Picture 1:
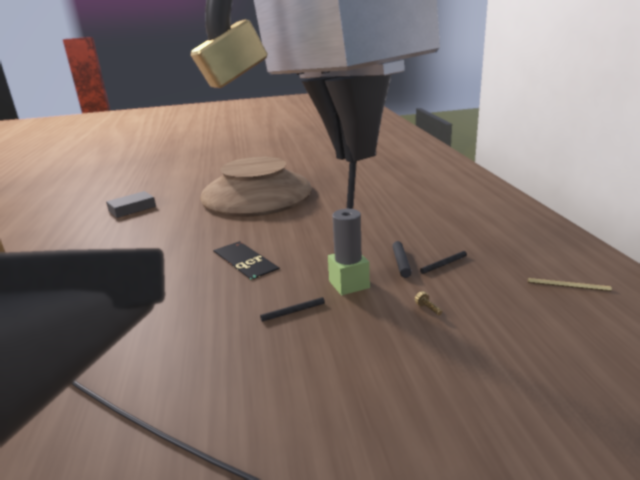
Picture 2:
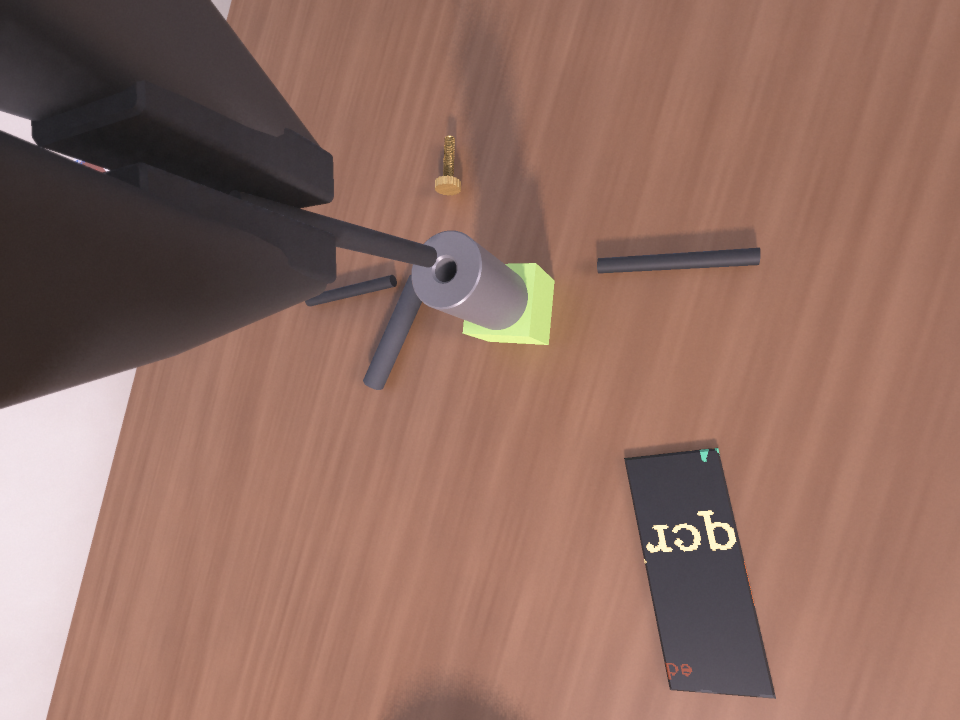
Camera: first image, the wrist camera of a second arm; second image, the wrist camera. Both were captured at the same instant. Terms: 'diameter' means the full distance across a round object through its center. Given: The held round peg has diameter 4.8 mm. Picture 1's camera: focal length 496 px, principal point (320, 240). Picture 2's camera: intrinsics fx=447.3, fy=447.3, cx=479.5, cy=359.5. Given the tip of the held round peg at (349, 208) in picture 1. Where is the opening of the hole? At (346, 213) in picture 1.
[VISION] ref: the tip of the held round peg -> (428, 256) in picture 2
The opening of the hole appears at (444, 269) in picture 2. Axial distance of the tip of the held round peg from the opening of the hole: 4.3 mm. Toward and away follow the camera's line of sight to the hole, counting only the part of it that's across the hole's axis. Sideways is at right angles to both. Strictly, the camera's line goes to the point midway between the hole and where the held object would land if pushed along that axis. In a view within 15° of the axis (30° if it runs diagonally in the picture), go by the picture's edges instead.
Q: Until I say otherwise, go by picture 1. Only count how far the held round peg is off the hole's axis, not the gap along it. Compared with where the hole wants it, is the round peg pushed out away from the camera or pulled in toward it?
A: Pulled in
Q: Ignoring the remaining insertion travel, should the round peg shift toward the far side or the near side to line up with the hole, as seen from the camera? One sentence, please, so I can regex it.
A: It should shift toward the far side.
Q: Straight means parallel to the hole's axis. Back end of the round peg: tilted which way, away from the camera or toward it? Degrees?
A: Away from the camera, 10.0°
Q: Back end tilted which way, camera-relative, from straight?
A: Away from the camera.
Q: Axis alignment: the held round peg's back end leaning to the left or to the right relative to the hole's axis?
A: Right
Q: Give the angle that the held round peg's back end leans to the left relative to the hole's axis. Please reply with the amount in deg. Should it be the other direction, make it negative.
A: -5.8
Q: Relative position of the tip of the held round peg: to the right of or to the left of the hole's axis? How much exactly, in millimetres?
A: Right, 2.3 mm
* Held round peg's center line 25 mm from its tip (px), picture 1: (352, 169)
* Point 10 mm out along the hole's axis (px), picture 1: (346, 199)
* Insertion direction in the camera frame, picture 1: [0.06, 0.90, 0.43]
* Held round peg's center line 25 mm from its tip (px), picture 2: (337, 233)
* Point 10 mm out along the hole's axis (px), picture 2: (421, 256)
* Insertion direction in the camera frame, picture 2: [0.41, 0.09, 0.91]
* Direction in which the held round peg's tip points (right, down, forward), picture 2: [0.56, -0.02, 0.83]
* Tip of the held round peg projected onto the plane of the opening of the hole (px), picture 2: (438, 262)
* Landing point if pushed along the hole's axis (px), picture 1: (350, 214)
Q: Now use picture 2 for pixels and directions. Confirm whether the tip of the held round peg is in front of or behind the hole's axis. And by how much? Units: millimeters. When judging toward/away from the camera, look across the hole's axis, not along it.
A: Behind, 2.4 mm
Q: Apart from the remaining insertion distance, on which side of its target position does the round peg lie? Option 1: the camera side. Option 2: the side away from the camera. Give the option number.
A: 2
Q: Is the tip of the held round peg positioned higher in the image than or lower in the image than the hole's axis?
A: Higher
